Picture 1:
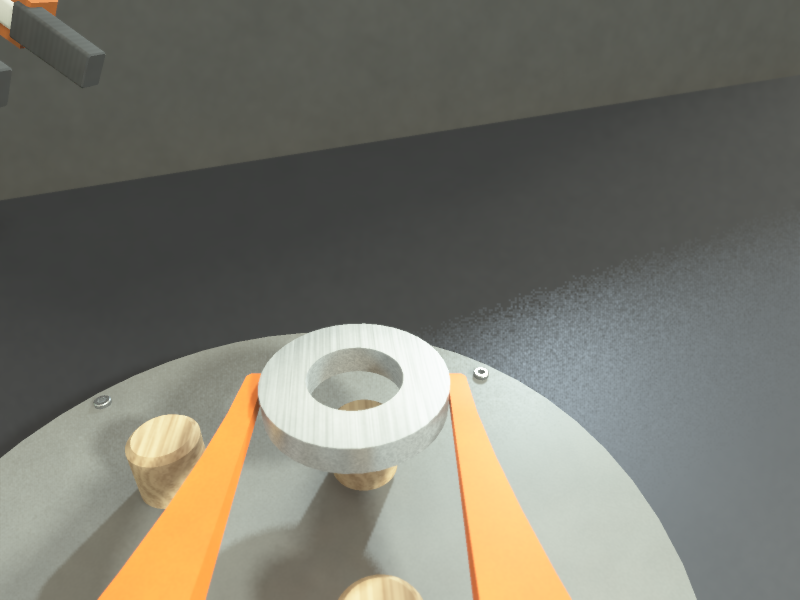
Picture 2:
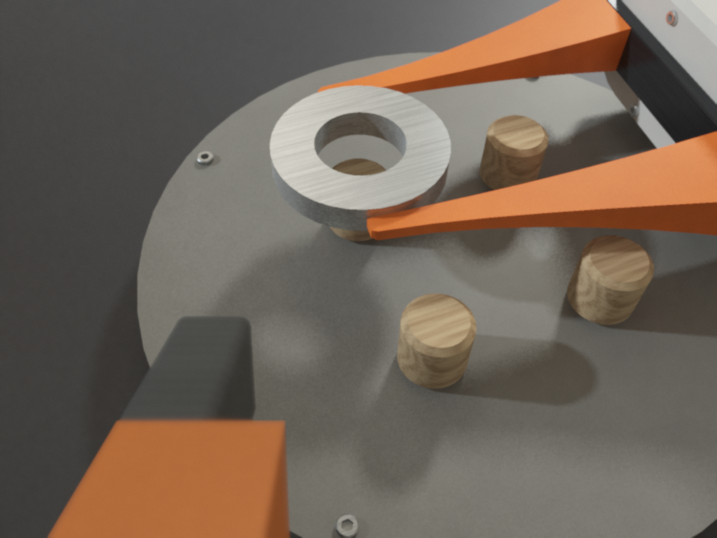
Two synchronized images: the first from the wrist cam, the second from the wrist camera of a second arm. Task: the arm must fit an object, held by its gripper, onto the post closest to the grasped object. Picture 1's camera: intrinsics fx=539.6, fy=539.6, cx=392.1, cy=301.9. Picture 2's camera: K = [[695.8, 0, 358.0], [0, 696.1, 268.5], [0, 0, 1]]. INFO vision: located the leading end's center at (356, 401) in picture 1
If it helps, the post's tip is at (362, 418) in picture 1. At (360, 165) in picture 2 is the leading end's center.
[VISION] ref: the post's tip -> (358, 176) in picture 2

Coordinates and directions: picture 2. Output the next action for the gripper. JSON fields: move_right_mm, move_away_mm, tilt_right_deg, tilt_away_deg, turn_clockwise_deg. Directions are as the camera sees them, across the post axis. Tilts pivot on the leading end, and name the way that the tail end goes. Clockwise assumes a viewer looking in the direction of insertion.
{"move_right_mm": -0.4, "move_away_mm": 1.8, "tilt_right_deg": 0, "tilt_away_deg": 0, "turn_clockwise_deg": 0}
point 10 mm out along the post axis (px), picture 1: (361, 395)
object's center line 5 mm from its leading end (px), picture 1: (355, 389)
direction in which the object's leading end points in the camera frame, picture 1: [0.00, 0.85, 0.53]
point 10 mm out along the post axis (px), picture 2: (358, 155)
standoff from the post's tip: 7.4 mm
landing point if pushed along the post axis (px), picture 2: (359, 180)
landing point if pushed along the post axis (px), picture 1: (356, 418)
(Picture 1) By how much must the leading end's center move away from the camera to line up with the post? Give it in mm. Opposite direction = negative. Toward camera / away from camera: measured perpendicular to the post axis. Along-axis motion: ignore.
-0.3
